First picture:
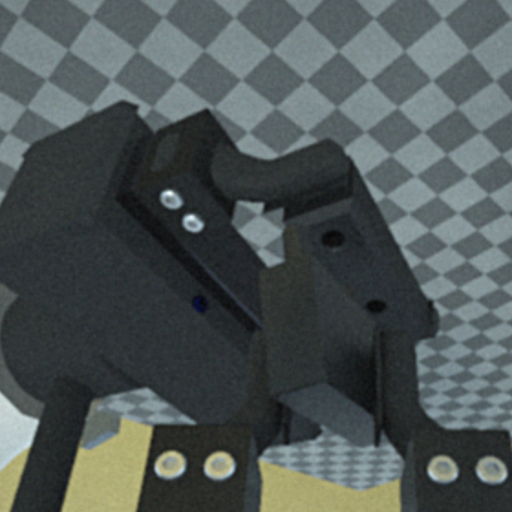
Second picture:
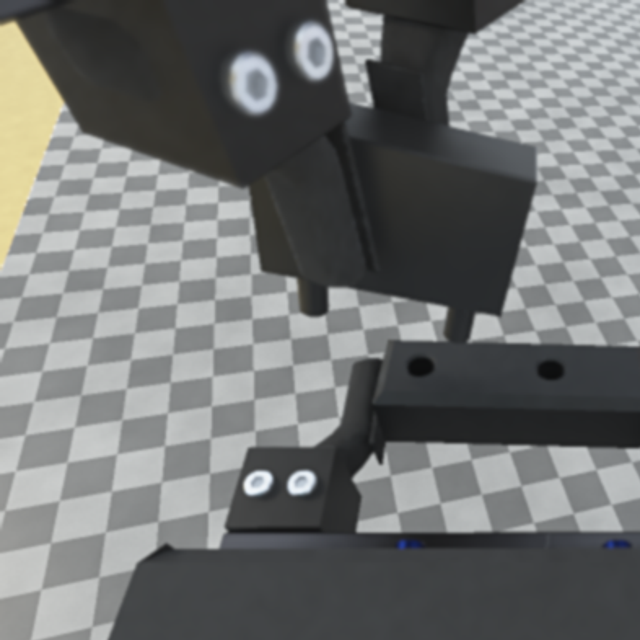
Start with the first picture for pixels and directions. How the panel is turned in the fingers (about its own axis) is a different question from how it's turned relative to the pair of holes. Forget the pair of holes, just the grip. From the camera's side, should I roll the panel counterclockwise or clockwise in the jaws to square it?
clockwise
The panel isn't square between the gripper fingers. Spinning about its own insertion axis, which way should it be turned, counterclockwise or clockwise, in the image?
clockwise
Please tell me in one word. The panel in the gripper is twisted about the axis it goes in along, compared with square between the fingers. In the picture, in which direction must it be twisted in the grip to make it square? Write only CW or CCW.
CW
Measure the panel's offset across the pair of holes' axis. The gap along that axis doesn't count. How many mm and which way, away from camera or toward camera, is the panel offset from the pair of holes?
17 mm toward the camera.
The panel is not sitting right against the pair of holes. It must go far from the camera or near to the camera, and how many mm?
Far from the camera, by 17 mm.
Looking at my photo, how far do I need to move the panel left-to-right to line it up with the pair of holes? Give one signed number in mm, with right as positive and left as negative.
+8 mm
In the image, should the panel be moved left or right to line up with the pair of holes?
Right
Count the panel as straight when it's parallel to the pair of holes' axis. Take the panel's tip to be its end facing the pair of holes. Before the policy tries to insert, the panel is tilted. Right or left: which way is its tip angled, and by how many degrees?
Left, 8 degrees
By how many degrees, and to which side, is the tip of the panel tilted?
8° to the left
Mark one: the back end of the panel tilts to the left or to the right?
right
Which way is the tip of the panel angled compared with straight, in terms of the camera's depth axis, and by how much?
Toward the camera, 10°
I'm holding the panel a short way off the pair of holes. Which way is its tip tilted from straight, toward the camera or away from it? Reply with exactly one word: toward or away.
toward
